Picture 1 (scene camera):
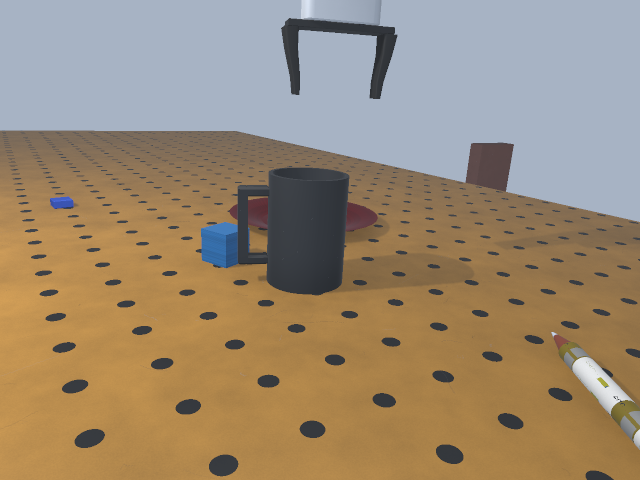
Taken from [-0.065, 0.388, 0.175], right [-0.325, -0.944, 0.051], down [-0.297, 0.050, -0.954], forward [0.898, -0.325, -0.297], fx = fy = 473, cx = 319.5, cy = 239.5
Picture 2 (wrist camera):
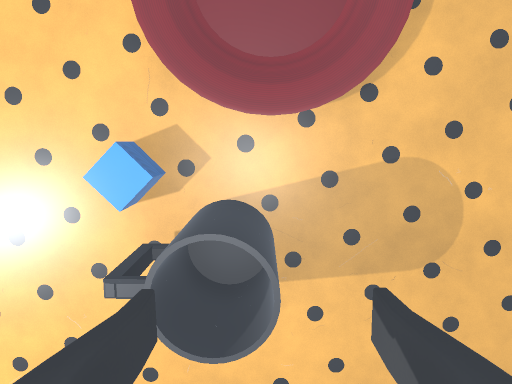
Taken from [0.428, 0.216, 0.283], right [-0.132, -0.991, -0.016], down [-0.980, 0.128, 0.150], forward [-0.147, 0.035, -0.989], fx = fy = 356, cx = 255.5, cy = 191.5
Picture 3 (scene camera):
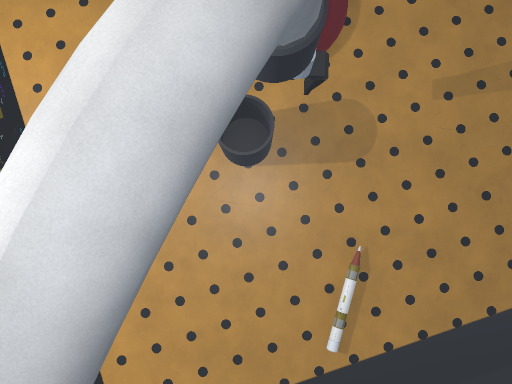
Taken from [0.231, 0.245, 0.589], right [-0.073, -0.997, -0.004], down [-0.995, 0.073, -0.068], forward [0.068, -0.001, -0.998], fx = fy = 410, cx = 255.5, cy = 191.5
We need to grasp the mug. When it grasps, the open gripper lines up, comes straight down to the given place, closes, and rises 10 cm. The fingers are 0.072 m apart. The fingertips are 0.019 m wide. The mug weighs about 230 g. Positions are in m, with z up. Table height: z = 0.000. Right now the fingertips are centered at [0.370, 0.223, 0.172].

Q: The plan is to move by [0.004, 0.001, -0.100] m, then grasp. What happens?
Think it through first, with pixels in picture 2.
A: Open fingertips: [201, 230] and [319, 229]
Their height above the table: 0.072 m
Way in: a finger hits the mug at [191, 243].
Answer: A finger hits the mug on the way in.

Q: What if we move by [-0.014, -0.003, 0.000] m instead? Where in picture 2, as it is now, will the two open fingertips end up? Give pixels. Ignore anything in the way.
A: [172, 353] and [384, 352]

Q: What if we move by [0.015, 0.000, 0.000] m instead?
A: [148, 273] and [367, 272]

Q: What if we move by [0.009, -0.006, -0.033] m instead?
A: [189, 255] and [360, 253]

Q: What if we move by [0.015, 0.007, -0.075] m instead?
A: [179, 223] and [313, 222]

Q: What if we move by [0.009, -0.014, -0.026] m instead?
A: [204, 259] and [383, 258]

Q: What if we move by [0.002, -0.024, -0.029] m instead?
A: [232, 271] and [408, 270]

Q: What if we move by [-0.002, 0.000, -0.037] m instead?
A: [181, 278] and [346, 277]

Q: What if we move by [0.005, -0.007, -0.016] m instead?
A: [184, 280] and [376, 279]
